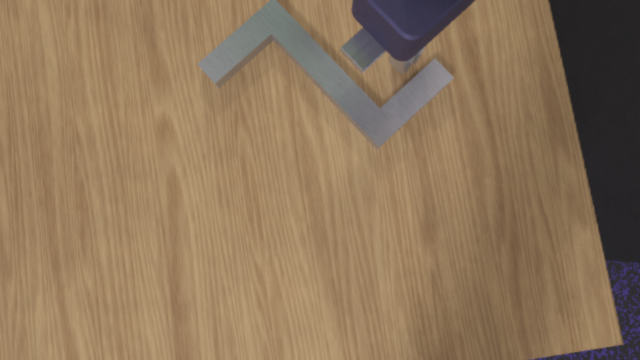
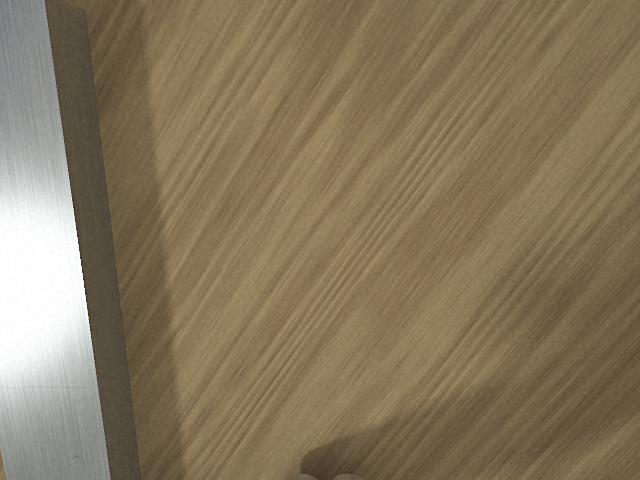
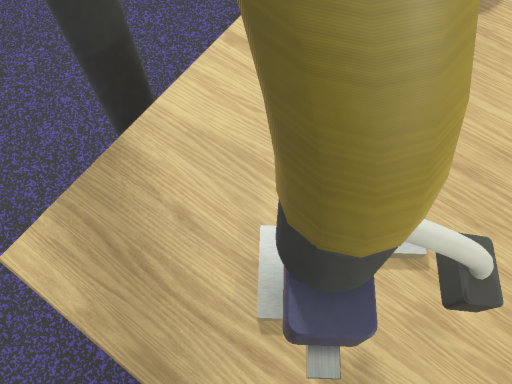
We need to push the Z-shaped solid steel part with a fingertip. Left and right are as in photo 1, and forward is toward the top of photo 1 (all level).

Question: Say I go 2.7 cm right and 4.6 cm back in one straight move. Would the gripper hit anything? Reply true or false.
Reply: true
